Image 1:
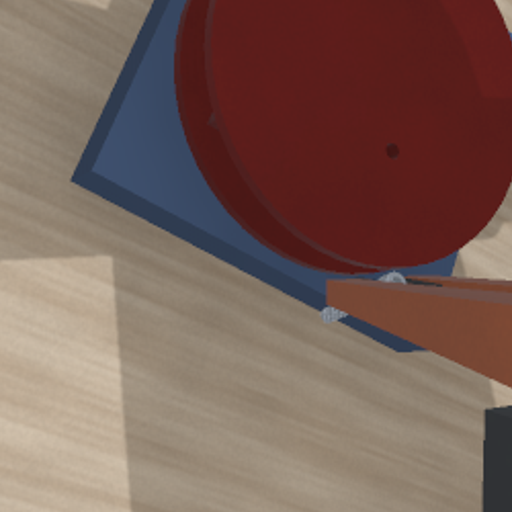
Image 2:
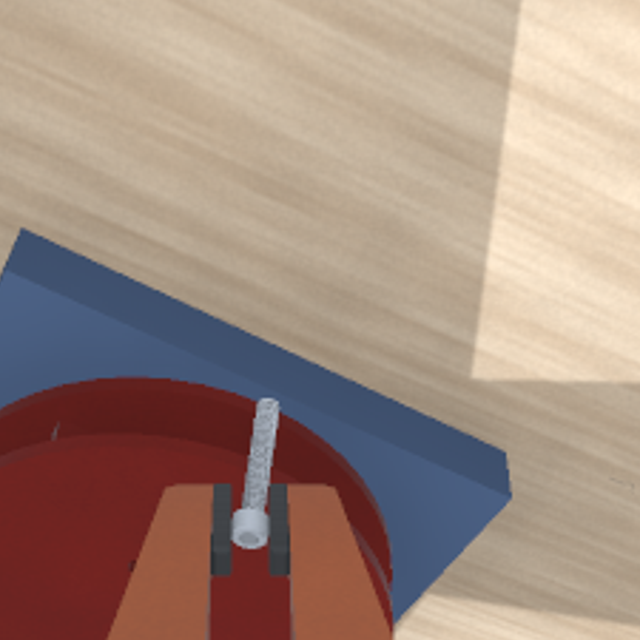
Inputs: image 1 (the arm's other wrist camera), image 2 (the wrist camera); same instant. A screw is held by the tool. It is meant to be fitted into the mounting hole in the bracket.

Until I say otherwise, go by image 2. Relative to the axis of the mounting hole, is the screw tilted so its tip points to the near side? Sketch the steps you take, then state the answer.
Tip at (268, 405)
20 mm back along its center line: (250, 528)
If it were straight, that would be at (260, 508)
The difference has a component of 23.6 px to the far side
At about 5.93 px/mm, that's 23.6 / 5.93 = 4.0 mm
Its back end leans asin(4.0 / 20) = 12° that way, so its tip points to the near side
Final answer: yes
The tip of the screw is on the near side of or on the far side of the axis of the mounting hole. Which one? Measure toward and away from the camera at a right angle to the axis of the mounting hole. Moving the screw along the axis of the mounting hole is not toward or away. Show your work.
Image 2: tip at (268, 405), mounting hole at (138, 567)
Image 1: tip at (326, 316), mounting hole at (392, 150)
Let g be the gap along the axis, d the offset away from image 2's camera, and s the offset to the right in image 2
s ≈ 15.2 mm
In image 2 it looks -24.1 mm out along the axis: 0.73 g + 0.68 d - 0.04 s = -24.1
In image 1 it looks 25.9 mm across the axis (down is positive): -0.92 d - 0.4 s = 25.9
Solving: g = 0.2 mm, d = -34.8 mm
Final answer: near side
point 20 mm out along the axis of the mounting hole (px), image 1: (456, 130)
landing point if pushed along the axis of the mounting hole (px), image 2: (268, 403)
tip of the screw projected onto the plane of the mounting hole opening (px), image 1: (325, 316)
